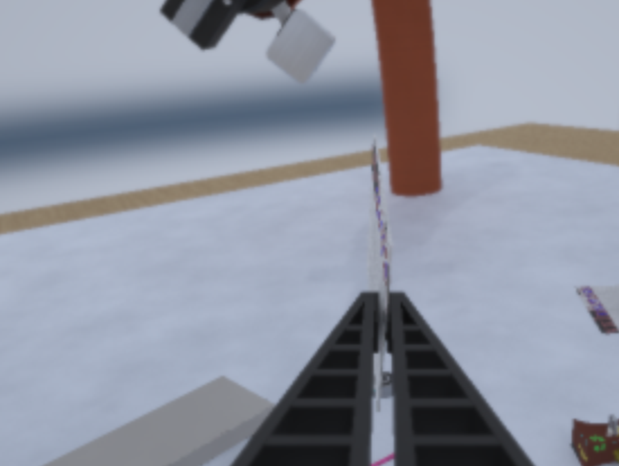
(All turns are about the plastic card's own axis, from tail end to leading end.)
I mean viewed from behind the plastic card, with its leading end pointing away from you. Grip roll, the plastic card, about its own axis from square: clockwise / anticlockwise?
Clockwise
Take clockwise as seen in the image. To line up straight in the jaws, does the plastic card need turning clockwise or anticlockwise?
Anticlockwise
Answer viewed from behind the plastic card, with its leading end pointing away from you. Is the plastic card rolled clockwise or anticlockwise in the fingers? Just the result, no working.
Clockwise
